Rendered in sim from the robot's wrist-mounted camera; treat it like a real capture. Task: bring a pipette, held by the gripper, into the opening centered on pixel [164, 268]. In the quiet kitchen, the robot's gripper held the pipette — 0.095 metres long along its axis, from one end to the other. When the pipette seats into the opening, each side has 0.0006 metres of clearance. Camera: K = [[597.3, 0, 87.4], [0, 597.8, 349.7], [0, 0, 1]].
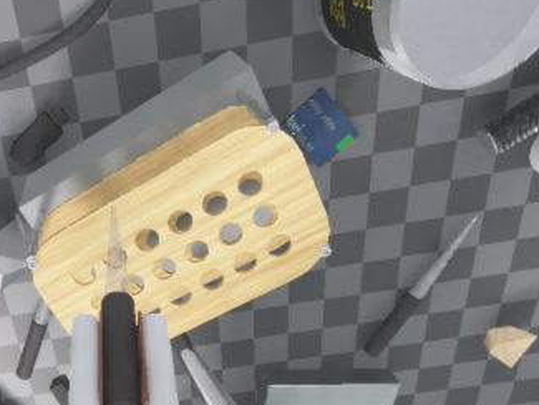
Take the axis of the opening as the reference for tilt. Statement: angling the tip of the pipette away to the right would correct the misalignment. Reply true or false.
false
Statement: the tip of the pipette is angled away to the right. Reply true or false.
true
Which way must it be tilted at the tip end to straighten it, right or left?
left
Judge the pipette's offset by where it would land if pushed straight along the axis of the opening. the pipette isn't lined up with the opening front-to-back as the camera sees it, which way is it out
forward, toward the camera
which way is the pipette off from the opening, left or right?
left
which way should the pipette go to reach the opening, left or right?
right
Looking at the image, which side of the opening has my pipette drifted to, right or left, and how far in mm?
Left, 14.9 mm
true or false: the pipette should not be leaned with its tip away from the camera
false
